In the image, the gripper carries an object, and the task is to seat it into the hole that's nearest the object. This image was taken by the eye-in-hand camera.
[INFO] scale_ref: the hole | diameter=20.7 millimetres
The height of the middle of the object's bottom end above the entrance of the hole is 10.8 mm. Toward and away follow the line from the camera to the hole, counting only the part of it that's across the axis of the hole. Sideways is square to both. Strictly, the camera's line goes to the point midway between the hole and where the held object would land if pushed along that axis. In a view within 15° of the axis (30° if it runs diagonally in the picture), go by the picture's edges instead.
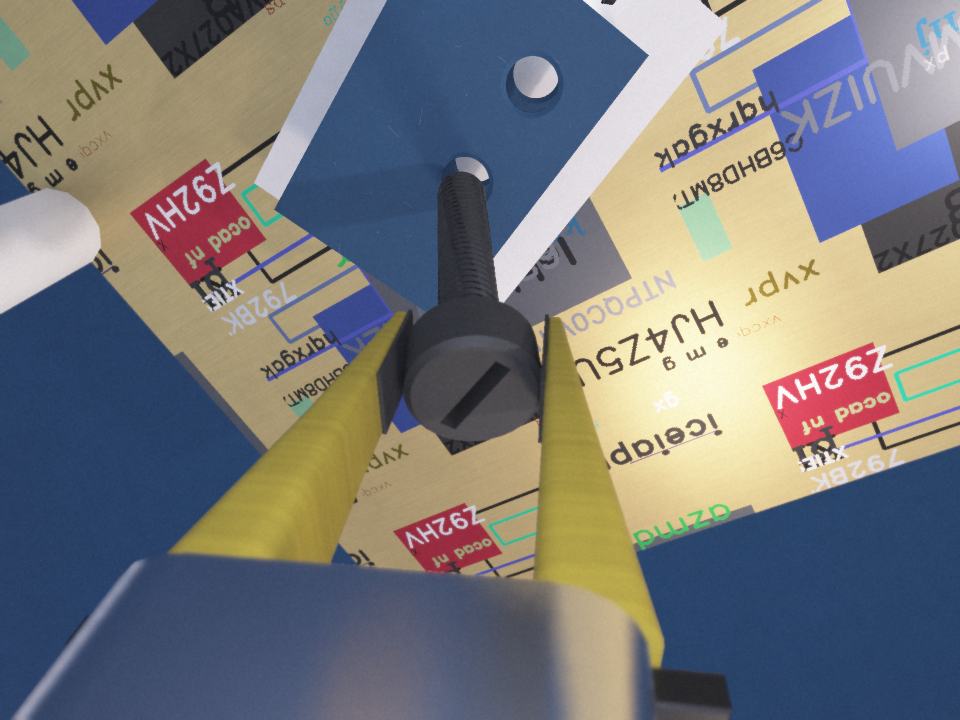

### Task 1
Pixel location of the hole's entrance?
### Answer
(464,182)
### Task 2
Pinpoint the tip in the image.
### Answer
(461,193)
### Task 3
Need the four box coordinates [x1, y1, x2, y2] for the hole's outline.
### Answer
[440, 157, 488, 206]
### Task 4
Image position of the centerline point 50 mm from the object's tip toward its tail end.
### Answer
(465,255)
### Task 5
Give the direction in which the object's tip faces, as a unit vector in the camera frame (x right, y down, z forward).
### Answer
[-0.05, -0.63, 0.77]
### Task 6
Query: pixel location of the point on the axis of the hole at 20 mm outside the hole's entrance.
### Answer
(457,194)
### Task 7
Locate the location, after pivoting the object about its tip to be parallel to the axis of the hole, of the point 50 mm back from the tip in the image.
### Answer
(441,231)
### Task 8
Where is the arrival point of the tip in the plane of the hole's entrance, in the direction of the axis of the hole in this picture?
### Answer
(464,186)
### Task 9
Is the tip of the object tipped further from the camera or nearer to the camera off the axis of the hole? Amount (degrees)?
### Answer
nearer, 4.4°
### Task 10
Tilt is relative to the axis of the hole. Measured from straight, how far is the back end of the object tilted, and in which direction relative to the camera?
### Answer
4.4°, away from the camera
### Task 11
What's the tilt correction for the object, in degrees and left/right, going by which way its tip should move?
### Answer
13.2° right
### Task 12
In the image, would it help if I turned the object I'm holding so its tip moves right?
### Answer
Yes
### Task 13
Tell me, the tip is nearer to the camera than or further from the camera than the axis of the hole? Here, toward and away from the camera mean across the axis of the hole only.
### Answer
further
